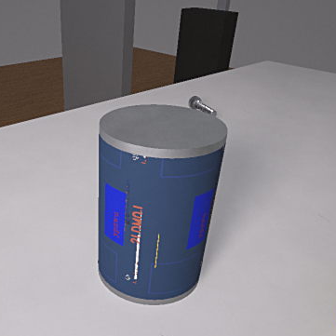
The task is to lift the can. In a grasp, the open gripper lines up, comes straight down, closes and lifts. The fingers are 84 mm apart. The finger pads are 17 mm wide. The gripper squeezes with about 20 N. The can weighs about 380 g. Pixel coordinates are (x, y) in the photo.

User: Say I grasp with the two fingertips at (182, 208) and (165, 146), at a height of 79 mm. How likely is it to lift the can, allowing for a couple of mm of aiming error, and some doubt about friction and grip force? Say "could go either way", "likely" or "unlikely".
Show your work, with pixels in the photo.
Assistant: Way in: clear.
The fingers overlap it by 31 mm from their tips.
Width at the pads: 73 mm
Once gripped, the pads press on it head-on.
Weight: about 380 g
Center of mass: (154, 204), 9 mm horizontally from the middle of where it's gripped
The pads can hold that.
Answer: likely
